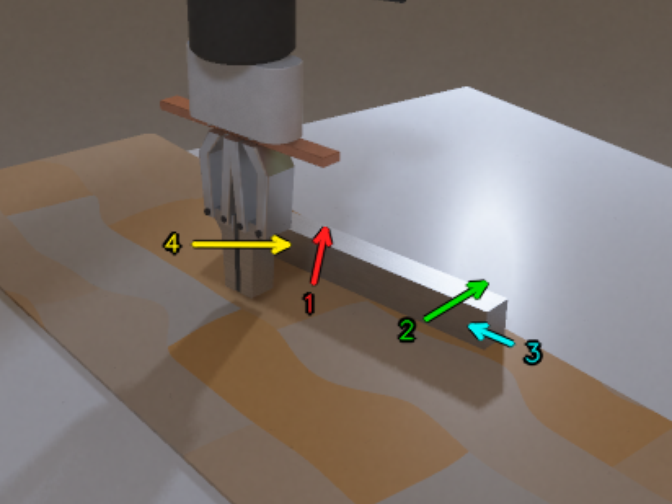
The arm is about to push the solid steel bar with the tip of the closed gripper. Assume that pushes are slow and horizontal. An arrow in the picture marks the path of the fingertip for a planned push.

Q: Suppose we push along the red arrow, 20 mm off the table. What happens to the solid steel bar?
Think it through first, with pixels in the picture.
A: The push goes from (313, 282) to (325, 229).
In the picture, it goes mostly up.
The center of mass is at (360, 267). Projected to the push's height, it's at (360, 257).
The push's line passes left of the center of mass.
Pushing up, left of the center of mass, turns it clockwise.
Answer: It slides, and turns clockwise by about 15° (seen from above).
